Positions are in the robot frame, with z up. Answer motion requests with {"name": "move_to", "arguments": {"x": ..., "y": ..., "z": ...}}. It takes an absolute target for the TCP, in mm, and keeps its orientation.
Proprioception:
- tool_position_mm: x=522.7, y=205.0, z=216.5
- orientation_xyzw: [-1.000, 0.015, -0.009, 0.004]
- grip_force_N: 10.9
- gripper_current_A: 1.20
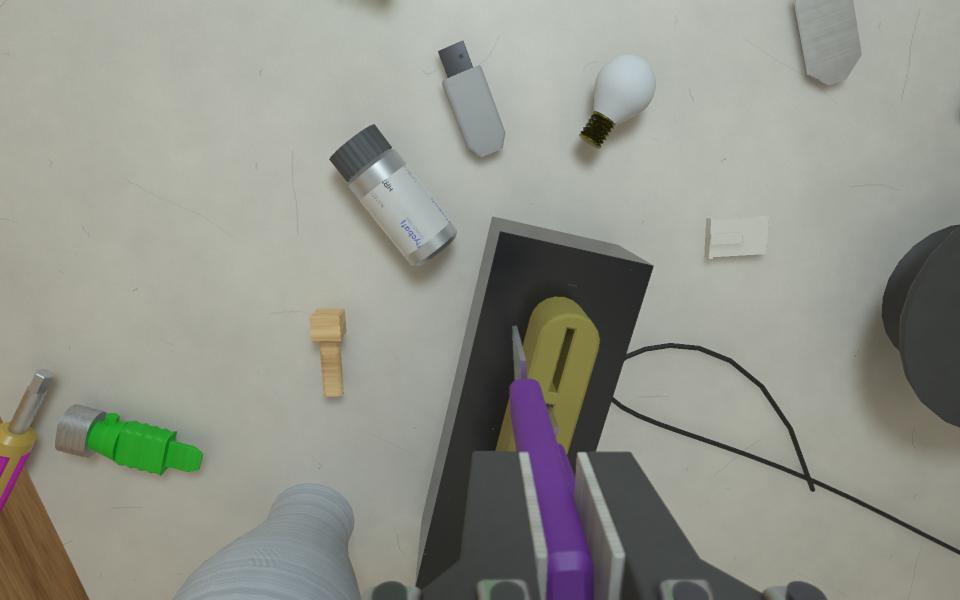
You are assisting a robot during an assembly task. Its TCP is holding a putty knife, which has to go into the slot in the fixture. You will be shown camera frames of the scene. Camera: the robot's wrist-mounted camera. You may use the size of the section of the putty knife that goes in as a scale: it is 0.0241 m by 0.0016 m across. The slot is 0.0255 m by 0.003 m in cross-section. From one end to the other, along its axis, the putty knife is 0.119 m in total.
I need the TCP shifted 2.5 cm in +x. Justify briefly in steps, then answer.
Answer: Now at x=522.7, y=205.0, z=216.5
Move by x=25.0, y=0.0, z=0.0
x: 522.7 + 25.0 = 547.7
y: 205.0 + 0.0 = 205.0
z: 216.5 + 0.0 = 216.5
Final answer: {"name": "move_to", "arguments": {"x": 547.7, "y": 205.0, "z": 216.5}}
